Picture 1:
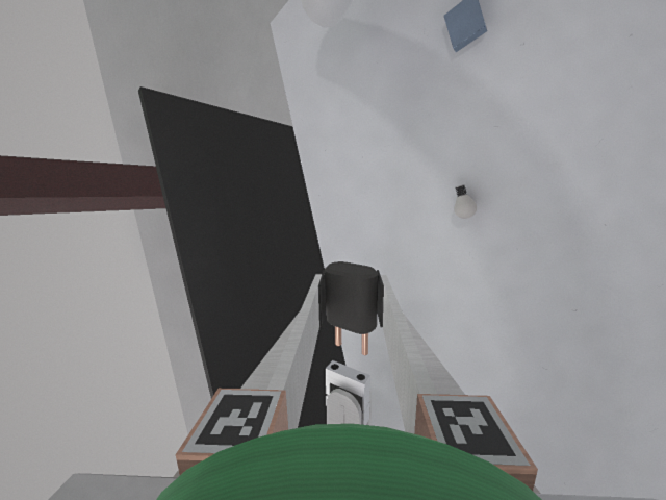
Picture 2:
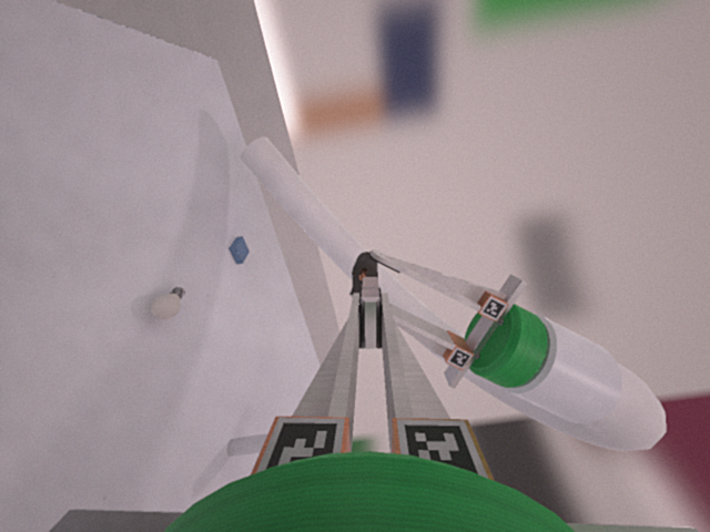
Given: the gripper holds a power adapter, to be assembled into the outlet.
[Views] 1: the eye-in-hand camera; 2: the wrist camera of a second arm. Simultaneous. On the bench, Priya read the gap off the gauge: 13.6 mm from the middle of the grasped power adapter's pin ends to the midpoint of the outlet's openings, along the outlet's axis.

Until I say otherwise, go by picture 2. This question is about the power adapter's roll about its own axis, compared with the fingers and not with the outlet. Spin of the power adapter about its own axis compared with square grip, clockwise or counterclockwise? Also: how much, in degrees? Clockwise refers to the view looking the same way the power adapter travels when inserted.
clockwise, 28°
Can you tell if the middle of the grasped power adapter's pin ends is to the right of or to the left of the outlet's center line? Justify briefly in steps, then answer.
Tip at [362, 291], outlet at [370, 298]
Gap along the axis ≈ 13.6 mm
Pushed straight in, it lands at [362, 298]
Its miss has a component of 8.4 px left
Scale that way ≈ 1.63 px/mm
Offset = 8.4 / 1.63 = 5.2 mm
=> left
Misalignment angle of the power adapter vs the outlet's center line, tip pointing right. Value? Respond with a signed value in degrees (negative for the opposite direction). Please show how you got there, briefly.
Tip at [362, 291]
50 mm back along its center line: [366, 271]
If it were straight, that would be at [364, 271]
The difference has a component of 2.6 px right
At about 1.19 px/mm, that's 2.6 / 1.19 = 2.2 mm
Its tail end leans asin(2.2 / 50) = 3° that way, so its tip points left
=> -3
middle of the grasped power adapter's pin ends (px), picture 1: [351, 348]
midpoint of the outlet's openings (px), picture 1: [347, 371]
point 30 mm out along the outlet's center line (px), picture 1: [347, 329]
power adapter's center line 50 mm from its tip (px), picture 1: [350, 276]
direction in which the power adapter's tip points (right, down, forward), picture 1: [0.02, 0.96, 0.27]
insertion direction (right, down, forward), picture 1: [0.01, 0.97, 0.23]
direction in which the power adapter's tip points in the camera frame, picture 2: [-0.07, 0.22, -0.97]
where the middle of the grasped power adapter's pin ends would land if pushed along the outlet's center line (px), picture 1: [351, 366]
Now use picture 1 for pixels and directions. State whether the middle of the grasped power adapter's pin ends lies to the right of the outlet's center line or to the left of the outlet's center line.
right
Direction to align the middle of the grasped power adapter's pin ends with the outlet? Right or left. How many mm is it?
left, 2.6 mm
